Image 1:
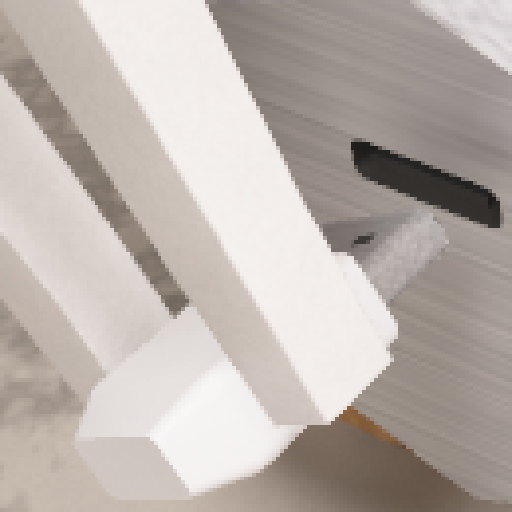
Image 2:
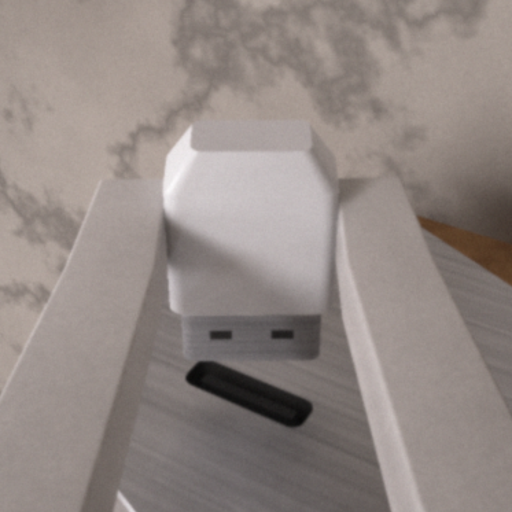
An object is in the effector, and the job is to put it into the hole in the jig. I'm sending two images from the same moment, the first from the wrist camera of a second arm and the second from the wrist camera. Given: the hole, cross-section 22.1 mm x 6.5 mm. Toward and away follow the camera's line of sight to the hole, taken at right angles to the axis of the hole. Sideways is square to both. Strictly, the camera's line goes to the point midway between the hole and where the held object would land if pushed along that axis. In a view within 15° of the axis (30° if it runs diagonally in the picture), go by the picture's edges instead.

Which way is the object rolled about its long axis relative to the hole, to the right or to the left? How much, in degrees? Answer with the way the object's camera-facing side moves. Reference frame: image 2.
right, 31 degrees
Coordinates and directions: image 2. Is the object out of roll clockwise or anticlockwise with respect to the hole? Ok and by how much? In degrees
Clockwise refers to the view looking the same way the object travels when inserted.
anticlockwise, 31 degrees
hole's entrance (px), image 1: (425, 183)
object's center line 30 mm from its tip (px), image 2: (251, 193)
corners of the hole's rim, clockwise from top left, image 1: (348, 134), (498, 192), (504, 233), (356, 175)
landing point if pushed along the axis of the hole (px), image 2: (252, 386)
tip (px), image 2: (251, 348)
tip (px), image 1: (384, 234)
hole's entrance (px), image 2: (248, 392)
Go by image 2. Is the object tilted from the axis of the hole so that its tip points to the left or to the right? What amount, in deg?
left, 1 degree
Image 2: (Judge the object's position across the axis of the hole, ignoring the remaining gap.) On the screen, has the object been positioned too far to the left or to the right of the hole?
It has been positioned too far to the right.
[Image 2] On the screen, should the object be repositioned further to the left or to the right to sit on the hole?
It should be repositioned further to the left.
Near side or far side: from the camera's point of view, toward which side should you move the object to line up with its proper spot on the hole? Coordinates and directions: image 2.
Near side
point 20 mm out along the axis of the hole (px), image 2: (244, 295)
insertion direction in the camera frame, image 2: [0.01, 0.87, 0.50]
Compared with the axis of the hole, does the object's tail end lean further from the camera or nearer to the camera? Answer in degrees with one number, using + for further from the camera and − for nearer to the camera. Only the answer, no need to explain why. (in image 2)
-1
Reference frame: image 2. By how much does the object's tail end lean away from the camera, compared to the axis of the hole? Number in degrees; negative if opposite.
-1
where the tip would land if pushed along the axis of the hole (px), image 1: (427, 193)
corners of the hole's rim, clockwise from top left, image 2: (202, 356), (318, 404), (298, 431), (180, 380)
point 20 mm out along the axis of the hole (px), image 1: (317, 290)
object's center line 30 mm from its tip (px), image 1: (200, 404)
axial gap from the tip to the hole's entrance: 8.1 mm
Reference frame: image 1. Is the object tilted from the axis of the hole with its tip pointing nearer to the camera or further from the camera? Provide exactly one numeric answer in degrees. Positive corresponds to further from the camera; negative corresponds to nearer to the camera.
-1
